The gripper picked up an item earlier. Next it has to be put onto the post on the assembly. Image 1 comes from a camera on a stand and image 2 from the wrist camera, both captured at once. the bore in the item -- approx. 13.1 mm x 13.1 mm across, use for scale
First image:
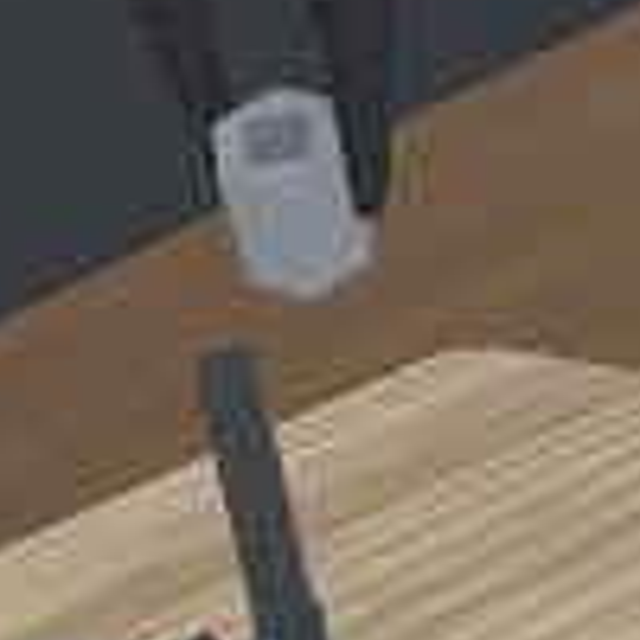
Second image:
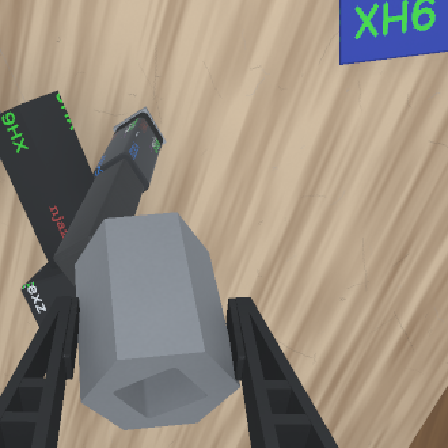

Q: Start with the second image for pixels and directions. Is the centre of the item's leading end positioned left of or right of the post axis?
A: Right

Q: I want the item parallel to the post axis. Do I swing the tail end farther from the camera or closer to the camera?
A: Closer

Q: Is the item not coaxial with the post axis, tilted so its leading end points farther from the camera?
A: No

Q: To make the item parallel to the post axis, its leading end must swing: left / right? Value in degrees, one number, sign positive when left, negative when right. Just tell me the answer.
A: -17.7

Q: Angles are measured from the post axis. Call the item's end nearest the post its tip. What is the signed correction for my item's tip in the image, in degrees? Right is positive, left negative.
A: 17.7°

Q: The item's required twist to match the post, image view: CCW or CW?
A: CCW

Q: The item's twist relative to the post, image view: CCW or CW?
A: CW

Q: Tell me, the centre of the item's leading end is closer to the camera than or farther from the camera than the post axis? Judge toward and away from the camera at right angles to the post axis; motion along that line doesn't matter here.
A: Closer

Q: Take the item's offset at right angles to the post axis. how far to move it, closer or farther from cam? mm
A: farther, 19 mm
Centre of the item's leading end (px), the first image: (310, 248)
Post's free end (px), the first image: (223, 358)
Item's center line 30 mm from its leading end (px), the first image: (281, 151)
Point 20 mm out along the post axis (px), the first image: (203, 274)
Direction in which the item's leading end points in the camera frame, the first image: [0.31, 0.58, 0.75]
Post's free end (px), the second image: (83, 268)
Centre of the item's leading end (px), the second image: (142, 257)
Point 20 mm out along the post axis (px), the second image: (66, 308)
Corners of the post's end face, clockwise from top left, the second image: (55, 261), (88, 243), (111, 275), (79, 292)
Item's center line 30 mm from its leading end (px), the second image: (158, 376)
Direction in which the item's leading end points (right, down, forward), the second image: [-0.09, -0.78, 0.62]
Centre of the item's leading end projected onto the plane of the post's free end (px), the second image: (151, 219)
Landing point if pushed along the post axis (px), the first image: (329, 333)

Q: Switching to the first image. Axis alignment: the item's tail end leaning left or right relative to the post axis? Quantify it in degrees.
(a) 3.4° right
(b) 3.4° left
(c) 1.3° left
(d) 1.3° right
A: b

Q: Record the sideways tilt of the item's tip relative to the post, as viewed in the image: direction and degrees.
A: Right, 3.4°
